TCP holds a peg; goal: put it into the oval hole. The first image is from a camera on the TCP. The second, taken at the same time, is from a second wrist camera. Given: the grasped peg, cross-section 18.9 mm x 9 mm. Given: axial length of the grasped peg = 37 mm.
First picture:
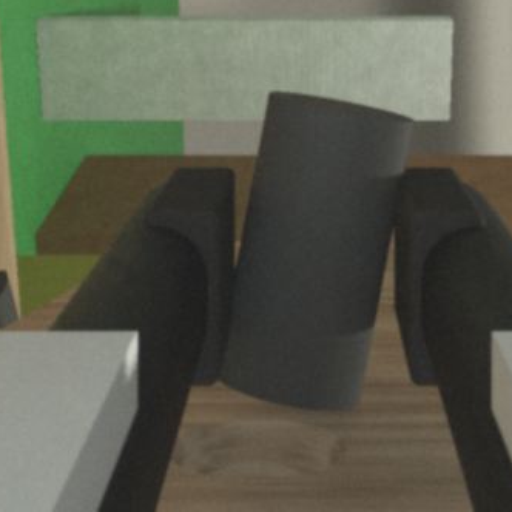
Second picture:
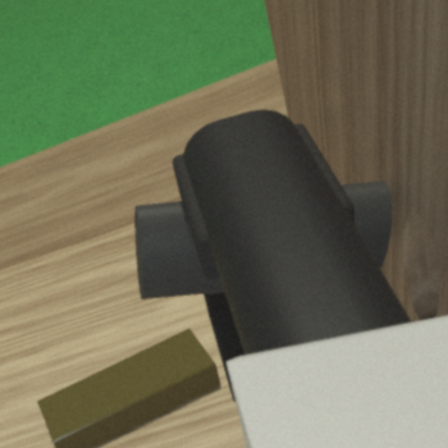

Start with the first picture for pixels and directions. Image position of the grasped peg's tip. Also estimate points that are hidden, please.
(287, 386)

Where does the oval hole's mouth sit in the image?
(255, 447)

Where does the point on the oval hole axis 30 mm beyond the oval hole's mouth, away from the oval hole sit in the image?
(255, 197)

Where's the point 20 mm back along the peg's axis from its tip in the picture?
(317, 233)

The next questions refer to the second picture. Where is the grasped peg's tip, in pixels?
(375, 232)

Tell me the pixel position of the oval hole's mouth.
(420, 271)

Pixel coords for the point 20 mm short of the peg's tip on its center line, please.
(243, 244)

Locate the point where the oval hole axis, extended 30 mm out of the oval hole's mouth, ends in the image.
(218, 314)

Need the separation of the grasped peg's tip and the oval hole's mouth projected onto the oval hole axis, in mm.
3.9

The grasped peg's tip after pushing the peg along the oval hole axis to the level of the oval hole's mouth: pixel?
(401, 226)

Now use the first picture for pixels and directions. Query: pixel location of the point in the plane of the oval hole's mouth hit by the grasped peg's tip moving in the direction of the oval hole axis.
(287, 416)

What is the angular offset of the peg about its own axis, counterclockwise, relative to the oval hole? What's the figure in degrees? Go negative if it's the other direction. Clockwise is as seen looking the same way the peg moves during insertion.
0

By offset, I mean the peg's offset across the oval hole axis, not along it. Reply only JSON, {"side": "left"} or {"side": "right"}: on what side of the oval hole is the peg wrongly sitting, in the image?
{"side": "right"}

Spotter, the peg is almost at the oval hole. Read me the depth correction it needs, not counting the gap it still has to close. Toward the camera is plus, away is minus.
+6.3 mm

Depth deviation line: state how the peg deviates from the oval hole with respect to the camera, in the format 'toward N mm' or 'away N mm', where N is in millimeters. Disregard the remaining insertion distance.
away 6.3 mm

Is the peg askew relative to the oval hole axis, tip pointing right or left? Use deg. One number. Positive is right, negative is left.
-11
